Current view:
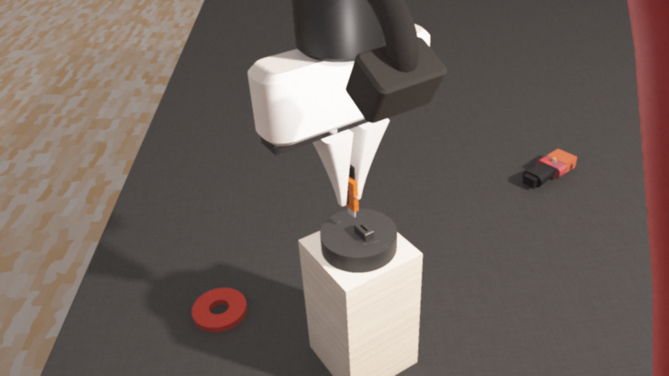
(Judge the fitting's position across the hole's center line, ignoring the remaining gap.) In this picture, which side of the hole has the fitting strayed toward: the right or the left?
It has strayed toward the left.
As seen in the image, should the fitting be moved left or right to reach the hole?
Right
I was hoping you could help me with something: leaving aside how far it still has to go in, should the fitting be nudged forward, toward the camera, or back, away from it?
forward
